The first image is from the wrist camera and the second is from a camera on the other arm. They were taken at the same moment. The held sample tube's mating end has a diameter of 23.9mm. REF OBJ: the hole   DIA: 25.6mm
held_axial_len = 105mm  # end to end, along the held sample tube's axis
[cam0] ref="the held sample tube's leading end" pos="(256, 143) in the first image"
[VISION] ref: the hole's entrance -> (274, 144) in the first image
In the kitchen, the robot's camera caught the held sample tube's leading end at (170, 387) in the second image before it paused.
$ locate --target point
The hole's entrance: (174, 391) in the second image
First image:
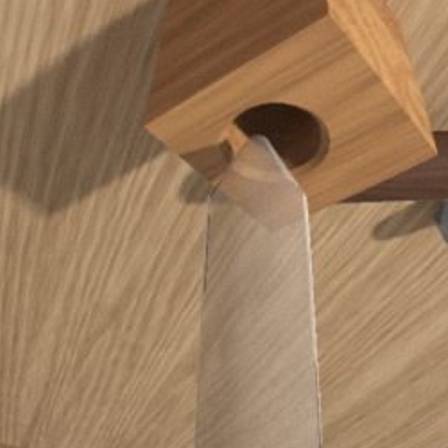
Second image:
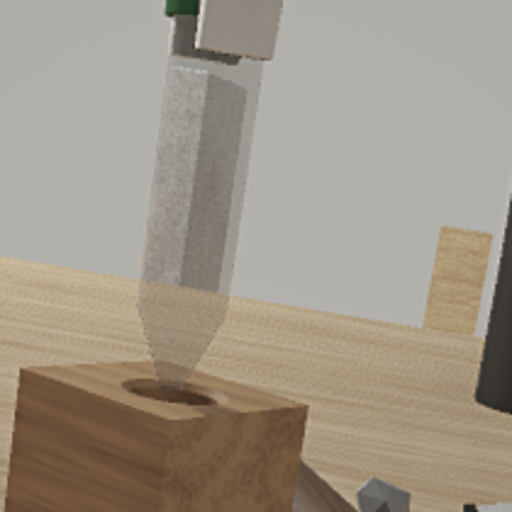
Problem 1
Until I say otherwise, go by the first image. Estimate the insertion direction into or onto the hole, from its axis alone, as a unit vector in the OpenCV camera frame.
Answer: [-0.01, -0.72, 0.69]
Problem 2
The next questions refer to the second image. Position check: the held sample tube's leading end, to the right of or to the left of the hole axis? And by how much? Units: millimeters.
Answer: 1 mm left
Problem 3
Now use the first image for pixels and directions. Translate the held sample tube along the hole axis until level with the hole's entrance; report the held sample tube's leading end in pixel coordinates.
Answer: (256, 138)
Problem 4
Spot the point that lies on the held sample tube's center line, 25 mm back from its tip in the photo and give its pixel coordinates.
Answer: (257, 218)
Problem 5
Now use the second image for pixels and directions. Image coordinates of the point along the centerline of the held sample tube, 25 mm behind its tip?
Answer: (183, 295)
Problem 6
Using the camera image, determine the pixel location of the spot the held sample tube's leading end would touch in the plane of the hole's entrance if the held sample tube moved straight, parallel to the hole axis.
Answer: (169, 394)
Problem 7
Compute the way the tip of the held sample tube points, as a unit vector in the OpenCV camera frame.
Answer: [-0.15, 0.97, 0.21]
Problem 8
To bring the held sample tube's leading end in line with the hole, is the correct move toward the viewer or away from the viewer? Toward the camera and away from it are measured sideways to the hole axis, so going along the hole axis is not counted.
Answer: away
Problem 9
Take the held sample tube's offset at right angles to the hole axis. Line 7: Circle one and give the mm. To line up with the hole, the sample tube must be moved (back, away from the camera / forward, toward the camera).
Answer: Back, away from the camera, 5 mm
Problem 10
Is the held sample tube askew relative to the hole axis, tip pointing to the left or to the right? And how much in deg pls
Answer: 0 degrees
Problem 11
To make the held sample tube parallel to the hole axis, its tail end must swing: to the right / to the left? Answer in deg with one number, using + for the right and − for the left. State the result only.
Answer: 0
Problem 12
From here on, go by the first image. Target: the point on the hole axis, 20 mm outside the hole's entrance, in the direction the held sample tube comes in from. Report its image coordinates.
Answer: (276, 201)
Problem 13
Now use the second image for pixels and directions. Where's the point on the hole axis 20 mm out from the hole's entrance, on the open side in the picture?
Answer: (184, 319)
